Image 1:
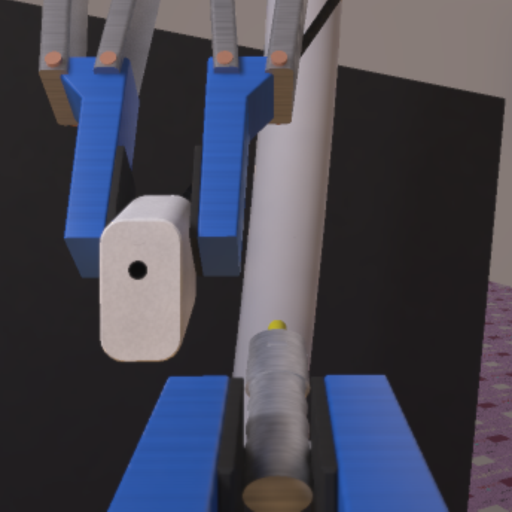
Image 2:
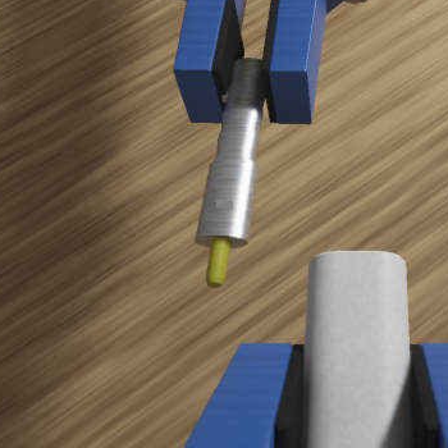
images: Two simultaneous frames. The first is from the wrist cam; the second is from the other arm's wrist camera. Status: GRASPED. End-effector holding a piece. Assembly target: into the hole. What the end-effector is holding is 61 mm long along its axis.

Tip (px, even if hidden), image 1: [277, 327]
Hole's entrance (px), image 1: [137, 270]
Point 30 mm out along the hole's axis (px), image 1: [109, 314]
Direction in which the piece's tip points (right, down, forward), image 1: [-0.01, -0.03, 1.00]
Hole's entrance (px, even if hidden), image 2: [360, 274]
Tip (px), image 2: [214, 285]
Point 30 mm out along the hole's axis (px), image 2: [360, 140]
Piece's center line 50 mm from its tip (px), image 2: [246, 95]
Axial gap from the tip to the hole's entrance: 2 mm
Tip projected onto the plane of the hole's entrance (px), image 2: [212, 296]
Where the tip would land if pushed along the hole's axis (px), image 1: [277, 323]

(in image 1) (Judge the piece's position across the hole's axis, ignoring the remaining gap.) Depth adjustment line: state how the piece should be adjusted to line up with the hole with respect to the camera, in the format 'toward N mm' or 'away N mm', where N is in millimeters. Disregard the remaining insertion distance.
toward 4 mm

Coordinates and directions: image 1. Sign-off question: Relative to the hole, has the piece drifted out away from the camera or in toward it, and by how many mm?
Out away from the camera, 4 mm

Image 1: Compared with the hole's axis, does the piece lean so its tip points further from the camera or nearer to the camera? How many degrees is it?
Nearer, 2 degrees

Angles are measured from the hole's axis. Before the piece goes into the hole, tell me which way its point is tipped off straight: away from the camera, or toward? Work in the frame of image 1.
Toward

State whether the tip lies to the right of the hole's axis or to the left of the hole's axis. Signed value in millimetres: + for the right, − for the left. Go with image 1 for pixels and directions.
32

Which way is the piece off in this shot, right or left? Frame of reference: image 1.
It's off to the right.
